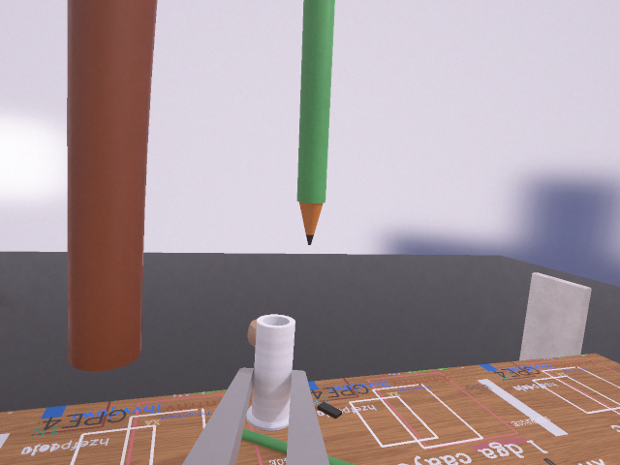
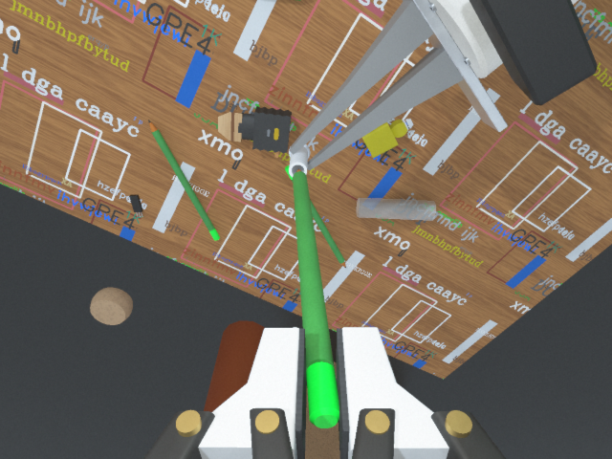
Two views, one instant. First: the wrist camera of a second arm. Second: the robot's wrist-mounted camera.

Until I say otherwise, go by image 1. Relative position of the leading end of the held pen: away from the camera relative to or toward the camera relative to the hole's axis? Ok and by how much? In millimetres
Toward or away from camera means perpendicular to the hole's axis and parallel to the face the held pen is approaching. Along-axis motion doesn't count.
Toward, 9 mm
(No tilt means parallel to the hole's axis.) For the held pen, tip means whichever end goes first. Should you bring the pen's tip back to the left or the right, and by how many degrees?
The left, 2°
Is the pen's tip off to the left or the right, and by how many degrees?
The right, 2°
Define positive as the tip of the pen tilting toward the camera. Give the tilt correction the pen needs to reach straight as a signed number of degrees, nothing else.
4
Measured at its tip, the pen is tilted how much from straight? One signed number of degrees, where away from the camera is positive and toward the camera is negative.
+4°
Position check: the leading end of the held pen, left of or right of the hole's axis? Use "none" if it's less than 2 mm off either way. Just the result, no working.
Right
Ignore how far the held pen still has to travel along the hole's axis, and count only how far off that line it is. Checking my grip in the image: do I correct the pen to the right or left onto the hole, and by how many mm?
Left, 8 mm
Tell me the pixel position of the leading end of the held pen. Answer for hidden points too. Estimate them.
(309, 244)
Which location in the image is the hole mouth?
(276, 320)
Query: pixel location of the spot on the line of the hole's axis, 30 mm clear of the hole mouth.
(282, 216)
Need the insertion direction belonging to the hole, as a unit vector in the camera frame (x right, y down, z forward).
[-0.07, 0.99, 0.12]
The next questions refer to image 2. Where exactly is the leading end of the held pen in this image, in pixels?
(298, 169)
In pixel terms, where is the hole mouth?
(297, 170)
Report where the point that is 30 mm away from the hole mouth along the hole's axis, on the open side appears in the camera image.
(295, 194)
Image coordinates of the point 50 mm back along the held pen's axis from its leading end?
(303, 215)
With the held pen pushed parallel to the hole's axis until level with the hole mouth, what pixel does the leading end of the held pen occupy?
(300, 152)
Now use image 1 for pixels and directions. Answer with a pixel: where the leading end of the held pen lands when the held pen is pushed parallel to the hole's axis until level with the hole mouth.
(303, 334)
